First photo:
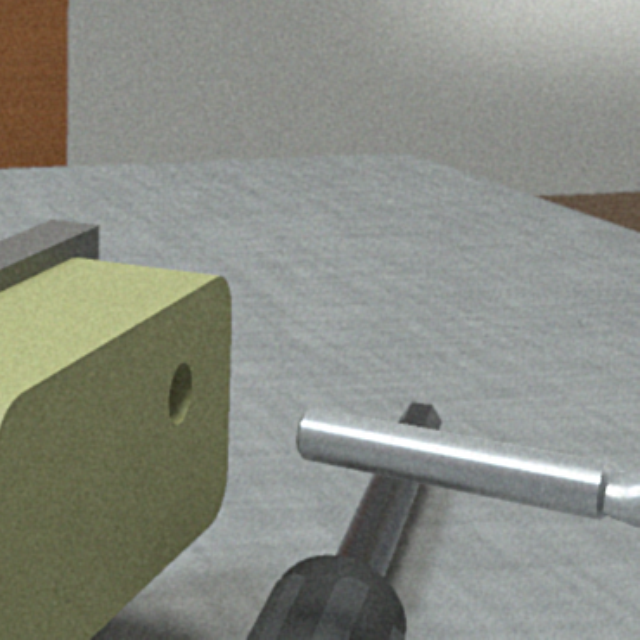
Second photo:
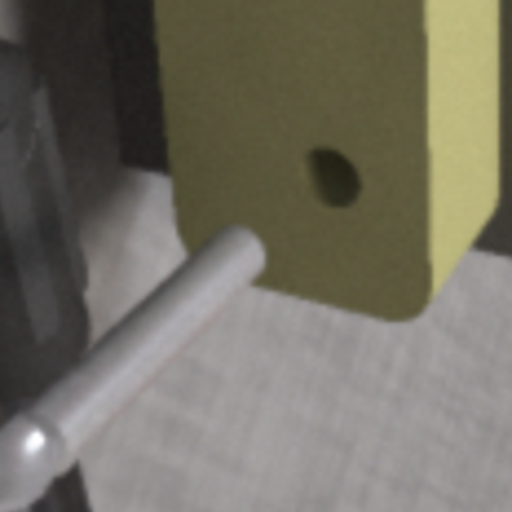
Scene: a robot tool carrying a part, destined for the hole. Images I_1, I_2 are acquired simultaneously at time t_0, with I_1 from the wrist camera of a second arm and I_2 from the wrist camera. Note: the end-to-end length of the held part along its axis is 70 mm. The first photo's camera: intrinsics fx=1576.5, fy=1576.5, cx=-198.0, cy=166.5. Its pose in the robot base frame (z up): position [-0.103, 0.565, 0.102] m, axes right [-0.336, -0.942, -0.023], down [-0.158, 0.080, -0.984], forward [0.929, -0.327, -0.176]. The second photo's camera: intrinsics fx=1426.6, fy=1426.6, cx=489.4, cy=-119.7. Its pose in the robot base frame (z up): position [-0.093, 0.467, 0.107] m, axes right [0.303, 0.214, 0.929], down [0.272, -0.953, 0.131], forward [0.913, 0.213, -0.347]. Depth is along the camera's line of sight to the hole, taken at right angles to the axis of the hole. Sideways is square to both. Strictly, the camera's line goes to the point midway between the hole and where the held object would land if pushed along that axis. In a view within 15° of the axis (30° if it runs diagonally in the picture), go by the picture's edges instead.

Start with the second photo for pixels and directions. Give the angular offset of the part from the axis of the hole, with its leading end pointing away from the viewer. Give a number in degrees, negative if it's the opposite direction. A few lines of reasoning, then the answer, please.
Leading end at x=241, y=249
30 mm back along its center line: x=44, y=439
If it were straight, that would be at x=45, y=458
The difference has a component of 12.8 px toward the viewer
At about 7.78 px/mm, that's 12.8 / 7.78 = 1.6 mm
Its back end leans asin(1.6 / 30) = 3° that way, so its leading end points away from the viewer
So: 3
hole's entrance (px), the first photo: x=180, y=393
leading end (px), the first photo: x=304, y=432
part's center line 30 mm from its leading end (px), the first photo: x=596, y=489
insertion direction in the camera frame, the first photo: [-0.82, -0.08, 0.57]
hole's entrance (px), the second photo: x=330, y=178
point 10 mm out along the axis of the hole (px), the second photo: x=283, y=229
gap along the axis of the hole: 14.6 mm
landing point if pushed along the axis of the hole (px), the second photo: x=312, y=173
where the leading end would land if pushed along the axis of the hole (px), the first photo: x=179, y=410
